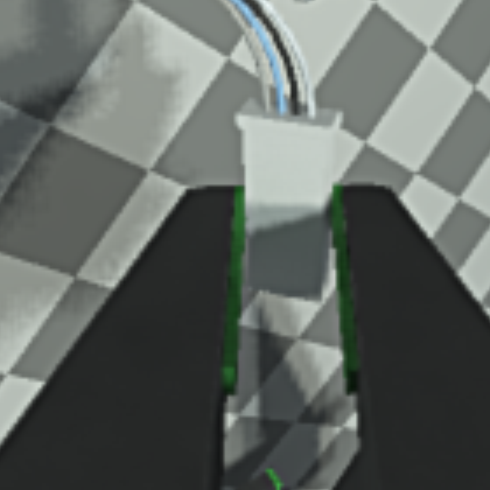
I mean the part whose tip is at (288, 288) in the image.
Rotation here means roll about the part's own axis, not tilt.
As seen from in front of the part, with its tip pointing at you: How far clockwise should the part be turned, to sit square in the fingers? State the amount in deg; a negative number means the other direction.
+18
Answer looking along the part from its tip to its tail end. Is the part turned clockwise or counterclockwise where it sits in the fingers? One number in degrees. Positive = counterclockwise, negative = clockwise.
+18
